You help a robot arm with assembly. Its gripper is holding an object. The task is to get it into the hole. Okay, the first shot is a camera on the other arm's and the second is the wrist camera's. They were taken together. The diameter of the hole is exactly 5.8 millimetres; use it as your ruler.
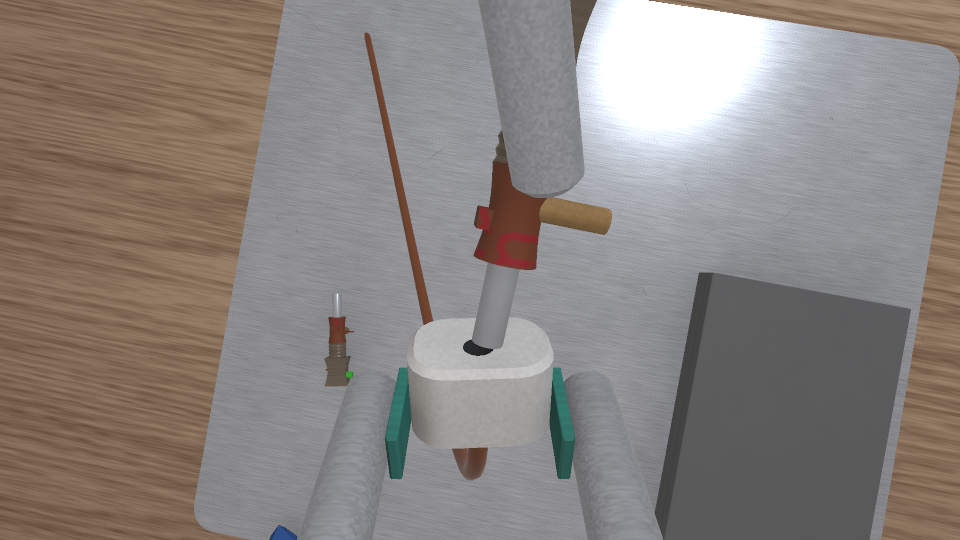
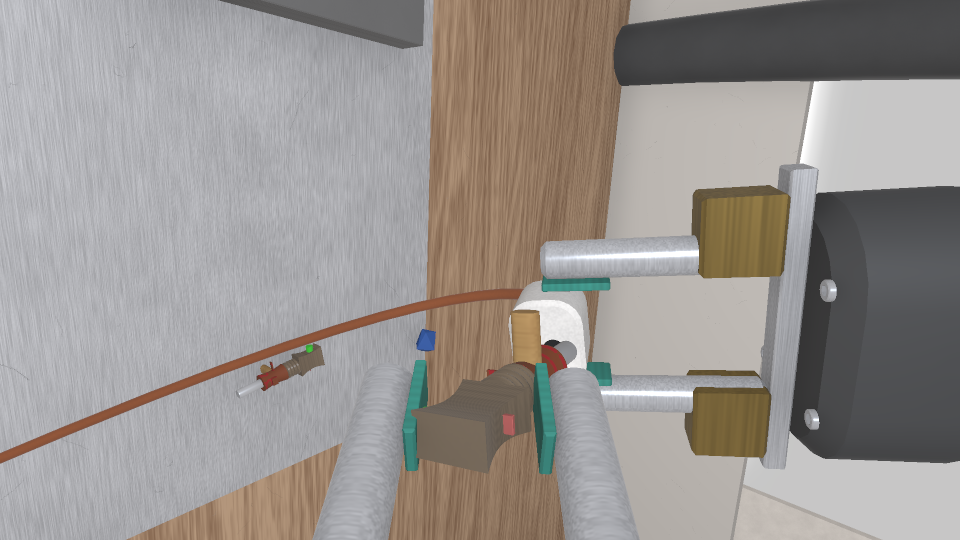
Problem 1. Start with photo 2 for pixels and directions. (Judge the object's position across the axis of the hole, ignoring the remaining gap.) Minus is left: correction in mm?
-4 mm
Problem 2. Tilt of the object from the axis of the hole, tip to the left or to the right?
Right
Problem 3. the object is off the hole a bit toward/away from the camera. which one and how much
toward, 3 mm
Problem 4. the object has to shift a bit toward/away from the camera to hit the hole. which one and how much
away, 3 mm
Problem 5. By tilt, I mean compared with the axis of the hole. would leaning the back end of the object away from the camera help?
yes
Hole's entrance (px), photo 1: [478, 346]
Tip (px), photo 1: [487, 343]
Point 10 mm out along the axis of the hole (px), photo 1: [478, 298]
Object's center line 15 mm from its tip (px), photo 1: [505, 260]
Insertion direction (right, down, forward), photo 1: [0.00, 0.91, 0.42]
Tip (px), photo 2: [567, 350]
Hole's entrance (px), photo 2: [553, 349]
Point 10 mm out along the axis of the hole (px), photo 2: [548, 368]
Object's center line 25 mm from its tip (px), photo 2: [527, 380]
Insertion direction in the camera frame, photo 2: [0.26, -0.33, 0.91]
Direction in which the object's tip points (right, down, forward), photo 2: [0.49, -0.12, 0.86]
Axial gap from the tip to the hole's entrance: 0.3 cm
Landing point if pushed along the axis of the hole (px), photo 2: [568, 344]
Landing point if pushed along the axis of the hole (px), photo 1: [487, 359]
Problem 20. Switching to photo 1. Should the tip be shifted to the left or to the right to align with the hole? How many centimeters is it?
0.2 cm left
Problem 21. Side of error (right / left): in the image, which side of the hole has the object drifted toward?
Right
